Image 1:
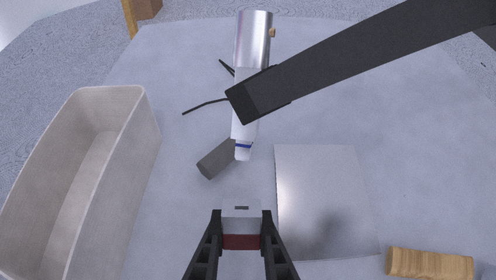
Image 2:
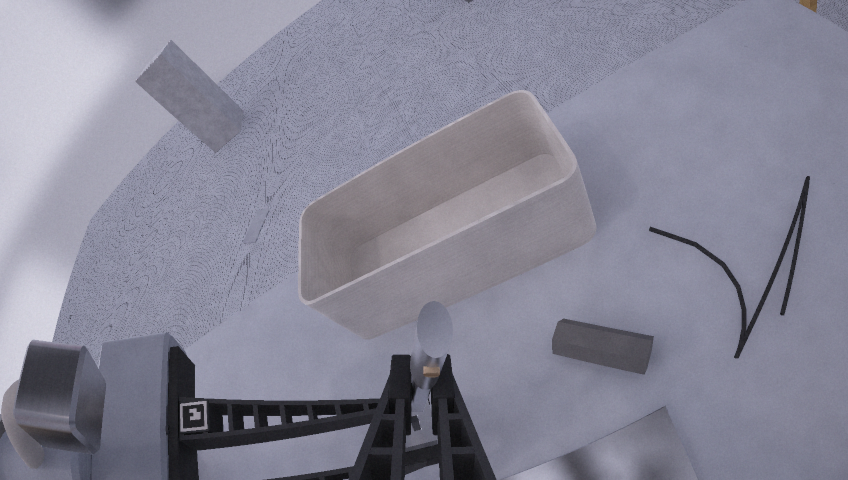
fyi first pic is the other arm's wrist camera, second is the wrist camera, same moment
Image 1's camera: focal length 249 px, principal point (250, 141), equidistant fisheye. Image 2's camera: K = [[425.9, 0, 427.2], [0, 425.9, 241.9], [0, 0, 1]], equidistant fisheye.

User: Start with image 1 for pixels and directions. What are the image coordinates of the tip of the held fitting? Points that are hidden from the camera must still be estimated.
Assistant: (242, 160)

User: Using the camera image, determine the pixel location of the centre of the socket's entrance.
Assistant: (241, 207)

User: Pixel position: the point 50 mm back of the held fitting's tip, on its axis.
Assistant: (251, 49)

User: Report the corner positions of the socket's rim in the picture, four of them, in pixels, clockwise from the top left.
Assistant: (234, 205), (248, 205), (248, 209), (234, 209)

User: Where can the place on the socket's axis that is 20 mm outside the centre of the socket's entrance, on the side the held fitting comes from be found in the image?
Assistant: (242, 173)

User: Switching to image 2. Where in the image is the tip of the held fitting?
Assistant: (414, 404)

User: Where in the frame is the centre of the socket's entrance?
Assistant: (415, 423)

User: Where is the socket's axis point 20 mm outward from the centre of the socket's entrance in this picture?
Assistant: (414, 409)

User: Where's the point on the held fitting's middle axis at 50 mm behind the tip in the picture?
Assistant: (428, 354)

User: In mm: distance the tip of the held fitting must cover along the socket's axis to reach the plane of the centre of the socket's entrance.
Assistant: 26.9 mm

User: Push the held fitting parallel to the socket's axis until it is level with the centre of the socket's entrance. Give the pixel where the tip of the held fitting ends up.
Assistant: (415, 423)

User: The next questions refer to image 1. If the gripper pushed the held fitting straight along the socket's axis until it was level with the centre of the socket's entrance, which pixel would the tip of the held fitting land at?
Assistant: (241, 207)

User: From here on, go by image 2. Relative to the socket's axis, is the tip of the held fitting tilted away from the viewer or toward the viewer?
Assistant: away

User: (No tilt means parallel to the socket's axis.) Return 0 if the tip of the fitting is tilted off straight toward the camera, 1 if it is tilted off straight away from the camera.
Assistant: 1

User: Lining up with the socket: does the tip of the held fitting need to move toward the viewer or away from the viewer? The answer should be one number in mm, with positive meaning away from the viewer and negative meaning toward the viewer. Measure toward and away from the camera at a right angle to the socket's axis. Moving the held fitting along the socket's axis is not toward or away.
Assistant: 0.0

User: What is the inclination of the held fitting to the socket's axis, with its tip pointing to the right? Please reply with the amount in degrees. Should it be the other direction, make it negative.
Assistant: -5.3

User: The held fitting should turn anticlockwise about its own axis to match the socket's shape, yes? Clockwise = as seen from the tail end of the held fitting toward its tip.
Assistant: yes

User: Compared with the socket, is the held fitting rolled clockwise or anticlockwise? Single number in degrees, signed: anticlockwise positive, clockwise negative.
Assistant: -14.5

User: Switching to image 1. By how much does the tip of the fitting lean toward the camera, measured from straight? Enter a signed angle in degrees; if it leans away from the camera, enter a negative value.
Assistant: 4.7°

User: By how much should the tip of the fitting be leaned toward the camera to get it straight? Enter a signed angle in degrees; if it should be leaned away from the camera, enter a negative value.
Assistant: -4.7°
